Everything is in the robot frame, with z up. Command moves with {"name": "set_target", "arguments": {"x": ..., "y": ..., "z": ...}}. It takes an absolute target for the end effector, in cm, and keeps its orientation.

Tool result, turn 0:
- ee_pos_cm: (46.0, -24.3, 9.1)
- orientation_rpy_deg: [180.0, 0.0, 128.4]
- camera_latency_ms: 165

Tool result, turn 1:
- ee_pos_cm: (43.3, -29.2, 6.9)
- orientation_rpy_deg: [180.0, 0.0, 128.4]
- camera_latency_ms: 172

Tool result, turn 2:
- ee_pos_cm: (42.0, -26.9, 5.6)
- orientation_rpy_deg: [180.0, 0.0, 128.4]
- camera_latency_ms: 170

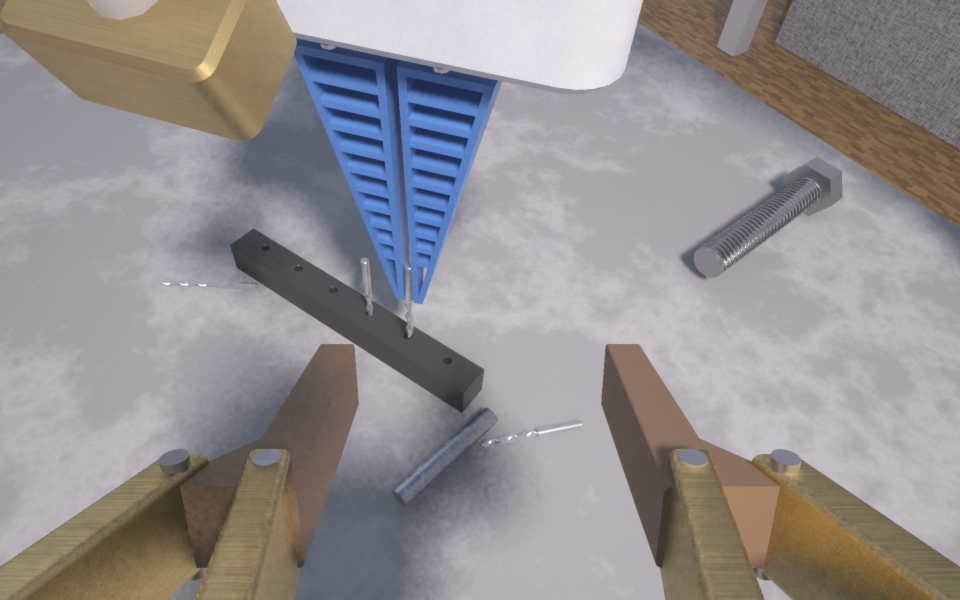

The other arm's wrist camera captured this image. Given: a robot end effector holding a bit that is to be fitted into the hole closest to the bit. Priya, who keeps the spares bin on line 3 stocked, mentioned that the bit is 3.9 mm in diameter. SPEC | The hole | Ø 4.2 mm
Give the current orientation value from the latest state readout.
[180.0, 0.0, 128.4]

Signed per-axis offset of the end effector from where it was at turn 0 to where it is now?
(-4.0, -2.6, -3.5)

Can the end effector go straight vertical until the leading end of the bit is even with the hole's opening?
{"name": "set_target", "arguments": {"x": 42.0, "y": -26.9, "z": 4.8}}

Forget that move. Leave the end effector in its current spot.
{"name": "set_target", "arguments": {"x": 42.0, "y": -26.9, "z": 5.6}}
